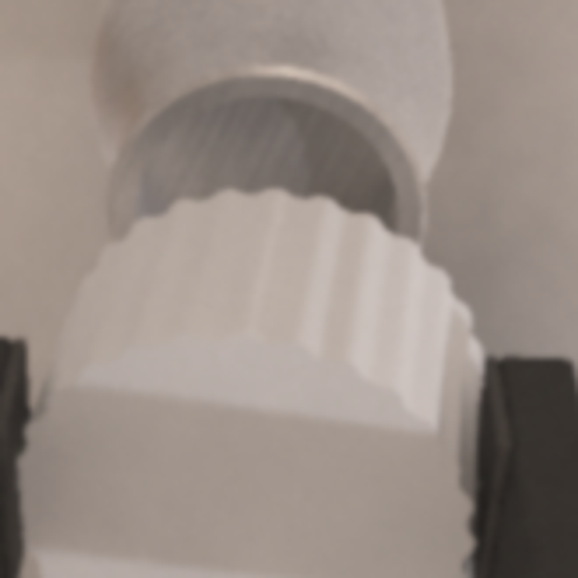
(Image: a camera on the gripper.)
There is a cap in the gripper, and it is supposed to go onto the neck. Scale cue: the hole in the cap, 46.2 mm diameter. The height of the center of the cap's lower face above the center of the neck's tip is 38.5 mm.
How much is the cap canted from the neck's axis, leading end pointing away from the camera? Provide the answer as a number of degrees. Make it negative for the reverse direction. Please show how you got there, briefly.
If it were straight, the cap would be seen about 34° from end-on
It's seen about 37° from end-on
Its rear end leans 37 - 34 = 3° away from the camera, so its leading end points toward the camera
Answer: -3
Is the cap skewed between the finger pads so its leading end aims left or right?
Right
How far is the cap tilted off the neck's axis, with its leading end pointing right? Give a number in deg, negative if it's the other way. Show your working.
Leading end at (273, 371)
20 mm back along its center line: (252, 472)
If it were straight, that would be at (271, 467)
The difference has a component of 19.1 px left
At about 8.65 px/mm, that's 19.1 / 8.65 = 2.2 mm
Its rear end leans asin(2.2 / 20) = 6° that way, so its leading end points right
Answer: 6
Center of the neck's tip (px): (267, 218)
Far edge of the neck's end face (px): (264, 347)
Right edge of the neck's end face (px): (420, 223)
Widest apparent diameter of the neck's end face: 308 px
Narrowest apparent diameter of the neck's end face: 271 px
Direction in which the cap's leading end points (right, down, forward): [0.10, -0.63, 0.77]
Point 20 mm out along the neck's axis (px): (265, 291)
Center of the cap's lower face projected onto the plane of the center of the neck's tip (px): (277, 220)
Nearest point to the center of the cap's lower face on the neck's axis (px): (262, 368)
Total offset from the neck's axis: 1.4 mm
